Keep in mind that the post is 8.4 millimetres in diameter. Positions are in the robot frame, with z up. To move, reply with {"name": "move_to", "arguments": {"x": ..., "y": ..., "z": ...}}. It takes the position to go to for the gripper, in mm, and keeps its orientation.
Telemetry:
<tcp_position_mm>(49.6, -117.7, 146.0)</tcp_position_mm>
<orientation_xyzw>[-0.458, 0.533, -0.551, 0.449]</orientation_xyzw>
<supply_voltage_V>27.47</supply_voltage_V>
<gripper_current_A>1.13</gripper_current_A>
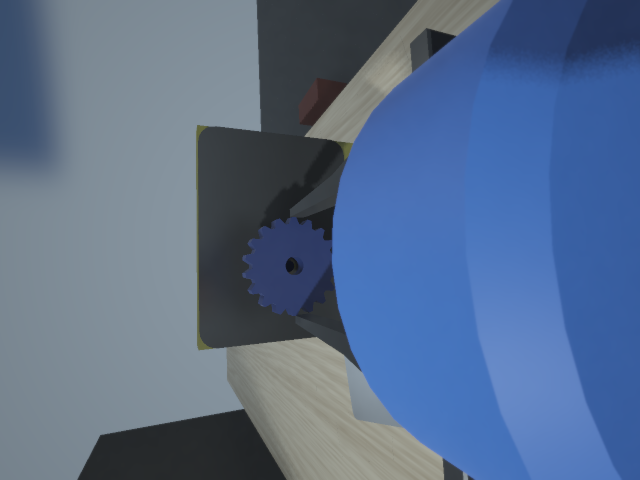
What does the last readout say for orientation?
[-0.458, 0.533, -0.551, 0.449]
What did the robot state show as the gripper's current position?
(49.6, -117.7, 146.0)
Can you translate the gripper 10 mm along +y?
{"name": "move_to", "arguments": {"x": 49.6, "y": -107.7, "z": 146.0}}
